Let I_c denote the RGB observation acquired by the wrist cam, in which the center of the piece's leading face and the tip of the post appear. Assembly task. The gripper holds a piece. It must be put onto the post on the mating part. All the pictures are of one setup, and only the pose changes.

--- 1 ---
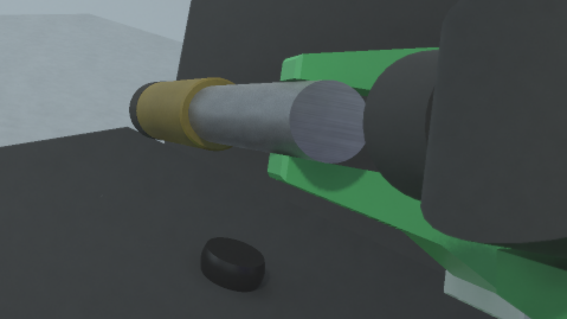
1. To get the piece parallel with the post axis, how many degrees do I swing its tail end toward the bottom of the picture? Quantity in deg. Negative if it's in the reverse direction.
0

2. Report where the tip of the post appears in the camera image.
(329, 121)

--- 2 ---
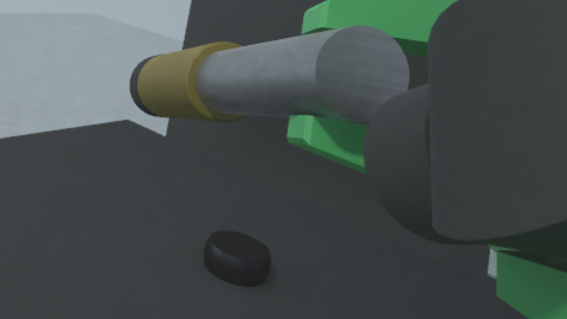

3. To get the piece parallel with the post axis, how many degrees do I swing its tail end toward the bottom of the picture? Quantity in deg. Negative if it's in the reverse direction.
12

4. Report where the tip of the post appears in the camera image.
(362, 73)

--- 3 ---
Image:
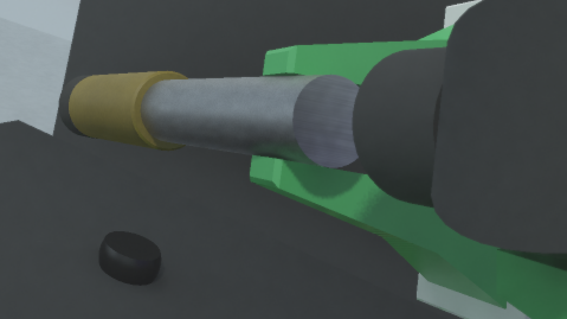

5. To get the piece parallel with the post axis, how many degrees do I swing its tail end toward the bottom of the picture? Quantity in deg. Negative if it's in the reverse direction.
0

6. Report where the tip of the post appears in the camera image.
(333, 120)

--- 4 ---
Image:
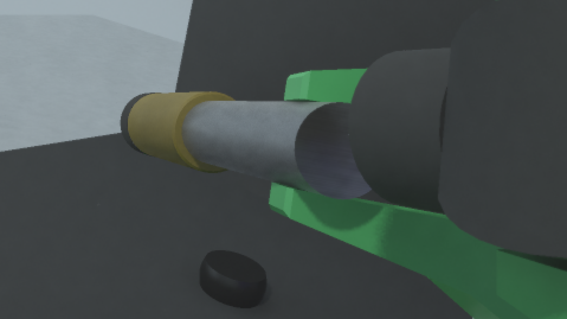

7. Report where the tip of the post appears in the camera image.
(341, 150)
